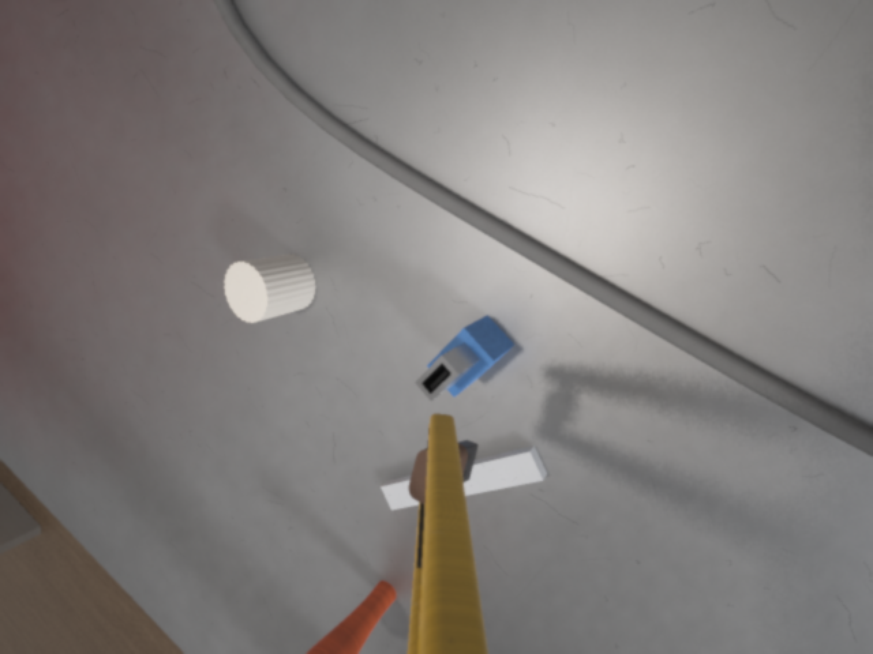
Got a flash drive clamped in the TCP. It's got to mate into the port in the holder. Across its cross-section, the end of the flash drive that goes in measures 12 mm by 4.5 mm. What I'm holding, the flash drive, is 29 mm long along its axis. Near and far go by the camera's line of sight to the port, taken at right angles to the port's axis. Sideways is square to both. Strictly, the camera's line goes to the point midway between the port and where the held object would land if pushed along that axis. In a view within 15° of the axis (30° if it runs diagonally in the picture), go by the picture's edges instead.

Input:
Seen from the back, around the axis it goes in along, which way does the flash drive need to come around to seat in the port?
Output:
Clockwise
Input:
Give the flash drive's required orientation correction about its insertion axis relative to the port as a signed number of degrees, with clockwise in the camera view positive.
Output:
36°
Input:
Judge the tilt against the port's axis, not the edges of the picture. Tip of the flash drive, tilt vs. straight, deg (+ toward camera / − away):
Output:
-15°
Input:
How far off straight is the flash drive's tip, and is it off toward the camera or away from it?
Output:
15°, away from the camera
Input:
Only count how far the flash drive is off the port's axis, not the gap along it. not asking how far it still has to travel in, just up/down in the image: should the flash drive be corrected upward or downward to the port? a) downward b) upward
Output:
b
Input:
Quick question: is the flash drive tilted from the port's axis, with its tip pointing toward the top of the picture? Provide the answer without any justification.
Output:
no
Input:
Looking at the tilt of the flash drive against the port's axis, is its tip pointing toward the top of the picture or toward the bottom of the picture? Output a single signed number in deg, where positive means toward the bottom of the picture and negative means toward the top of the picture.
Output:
12
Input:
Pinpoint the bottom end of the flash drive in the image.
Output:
(467, 459)
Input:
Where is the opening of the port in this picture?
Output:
(436, 378)
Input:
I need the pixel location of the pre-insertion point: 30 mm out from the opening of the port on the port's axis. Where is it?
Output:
(387, 411)
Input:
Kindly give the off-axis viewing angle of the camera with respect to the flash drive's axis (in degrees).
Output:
25°
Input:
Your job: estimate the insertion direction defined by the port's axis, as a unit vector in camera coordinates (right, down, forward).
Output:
[0.48, -0.24, 0.84]
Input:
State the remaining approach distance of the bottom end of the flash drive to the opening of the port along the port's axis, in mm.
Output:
13.4 mm
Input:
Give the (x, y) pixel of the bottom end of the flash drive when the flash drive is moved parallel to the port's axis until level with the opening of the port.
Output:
(484, 441)
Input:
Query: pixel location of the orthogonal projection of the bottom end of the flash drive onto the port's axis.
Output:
(416, 392)
